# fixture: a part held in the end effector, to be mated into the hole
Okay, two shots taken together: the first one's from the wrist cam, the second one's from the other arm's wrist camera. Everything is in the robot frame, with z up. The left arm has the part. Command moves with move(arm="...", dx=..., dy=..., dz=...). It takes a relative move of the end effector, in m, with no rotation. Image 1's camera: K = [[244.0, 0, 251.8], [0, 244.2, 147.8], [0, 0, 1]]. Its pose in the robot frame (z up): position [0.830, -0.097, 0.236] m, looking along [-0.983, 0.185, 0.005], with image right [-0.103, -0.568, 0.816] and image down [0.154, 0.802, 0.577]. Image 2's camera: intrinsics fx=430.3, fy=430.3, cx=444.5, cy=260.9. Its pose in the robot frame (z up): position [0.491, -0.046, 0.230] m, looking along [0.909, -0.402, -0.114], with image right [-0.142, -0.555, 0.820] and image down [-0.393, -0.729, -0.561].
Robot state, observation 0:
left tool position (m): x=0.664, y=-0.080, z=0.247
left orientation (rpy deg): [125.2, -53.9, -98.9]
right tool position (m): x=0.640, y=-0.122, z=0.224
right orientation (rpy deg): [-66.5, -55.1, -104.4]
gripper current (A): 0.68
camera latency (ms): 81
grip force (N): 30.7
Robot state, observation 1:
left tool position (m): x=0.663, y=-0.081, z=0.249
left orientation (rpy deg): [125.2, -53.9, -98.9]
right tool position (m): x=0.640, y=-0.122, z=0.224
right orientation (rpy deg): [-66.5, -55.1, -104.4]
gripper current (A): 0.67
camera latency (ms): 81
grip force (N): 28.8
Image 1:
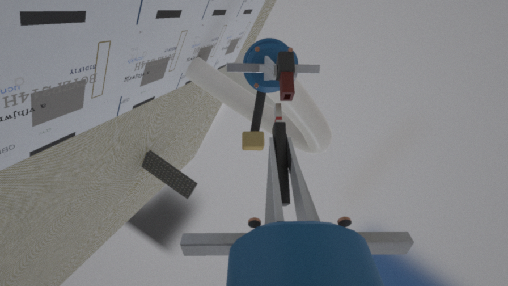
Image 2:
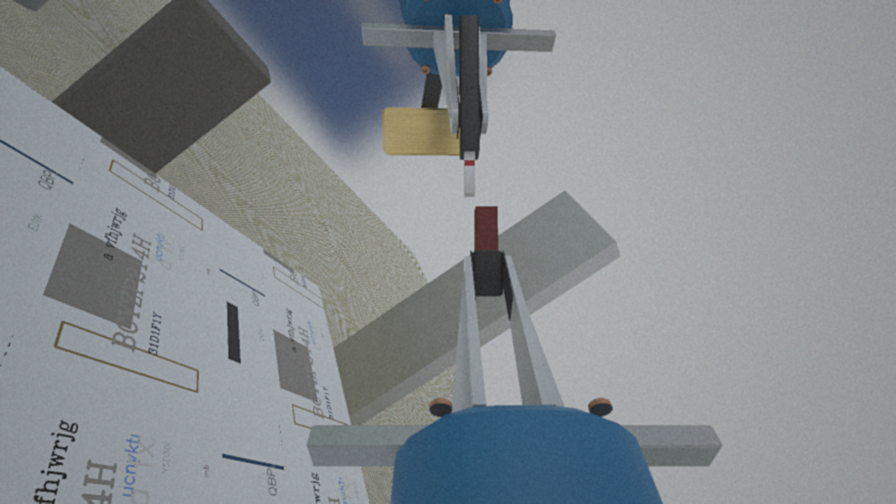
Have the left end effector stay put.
move(arm="left", dx=0.000, dy=0.000, dz=0.000)
